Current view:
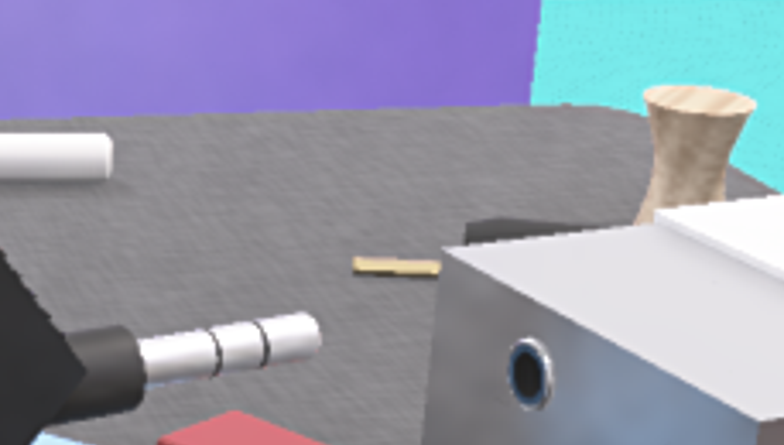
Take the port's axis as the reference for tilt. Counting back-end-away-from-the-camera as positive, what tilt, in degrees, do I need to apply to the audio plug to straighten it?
6 degrees
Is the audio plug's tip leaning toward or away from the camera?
It's leaning away from the camera.
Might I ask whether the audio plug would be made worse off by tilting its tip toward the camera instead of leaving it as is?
No
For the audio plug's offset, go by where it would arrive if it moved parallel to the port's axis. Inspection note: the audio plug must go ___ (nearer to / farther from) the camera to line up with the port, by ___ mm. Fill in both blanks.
Nearer to, 4.9 mm
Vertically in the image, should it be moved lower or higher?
Lower
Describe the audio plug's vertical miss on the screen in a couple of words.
Too far up
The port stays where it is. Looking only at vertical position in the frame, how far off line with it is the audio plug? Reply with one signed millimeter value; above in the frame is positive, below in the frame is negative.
+9.5 mm
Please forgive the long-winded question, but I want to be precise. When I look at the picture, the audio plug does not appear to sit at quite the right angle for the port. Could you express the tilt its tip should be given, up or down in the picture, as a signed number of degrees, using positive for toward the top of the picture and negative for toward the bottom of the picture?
-2°
